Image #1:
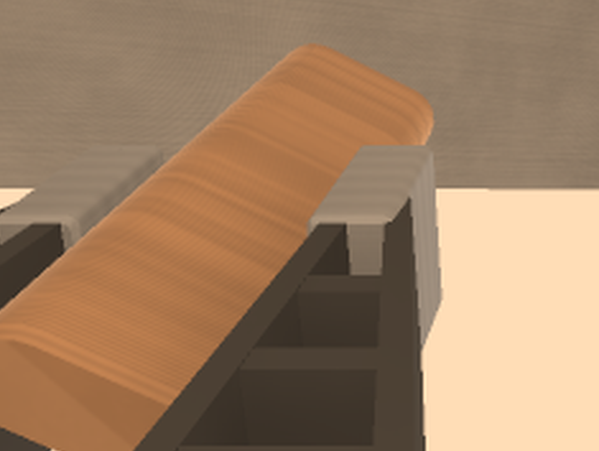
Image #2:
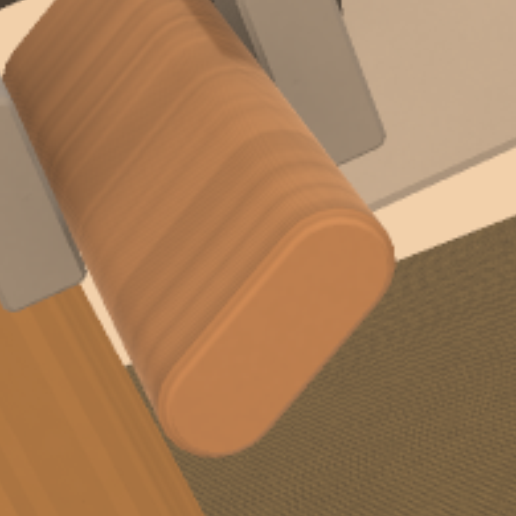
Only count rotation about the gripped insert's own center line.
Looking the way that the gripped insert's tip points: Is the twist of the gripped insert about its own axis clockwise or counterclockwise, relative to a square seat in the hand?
Clockwise
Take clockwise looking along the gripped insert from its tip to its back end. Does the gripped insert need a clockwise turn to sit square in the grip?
Yes
